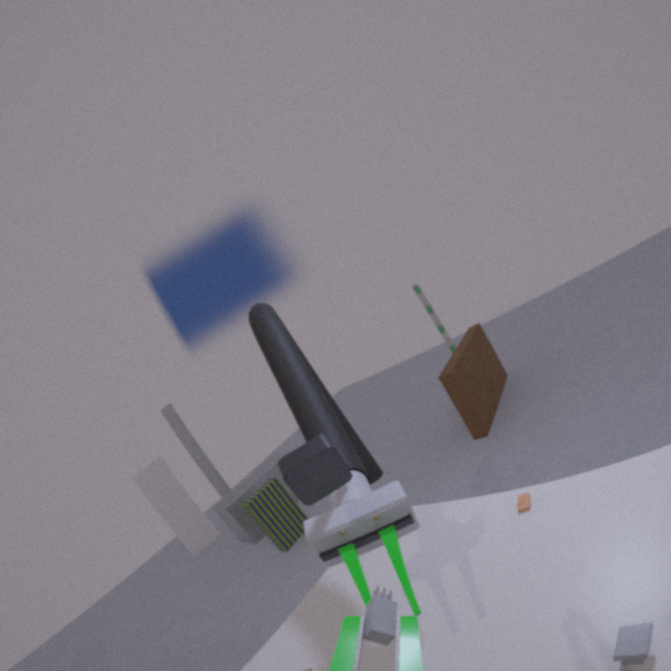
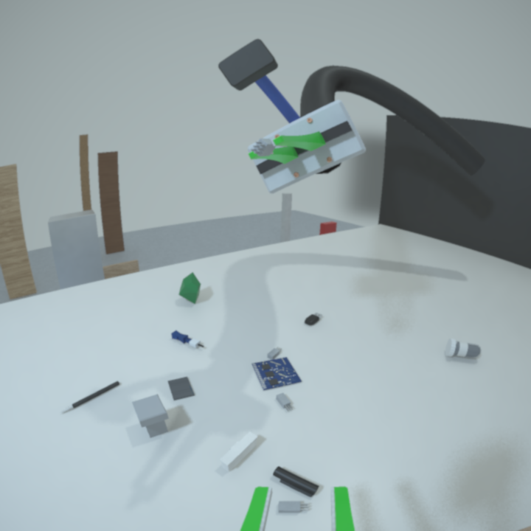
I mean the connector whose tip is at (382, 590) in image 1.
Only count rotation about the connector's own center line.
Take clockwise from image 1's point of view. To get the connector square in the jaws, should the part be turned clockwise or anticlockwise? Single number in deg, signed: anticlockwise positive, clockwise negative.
28
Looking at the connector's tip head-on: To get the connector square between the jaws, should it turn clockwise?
Yes
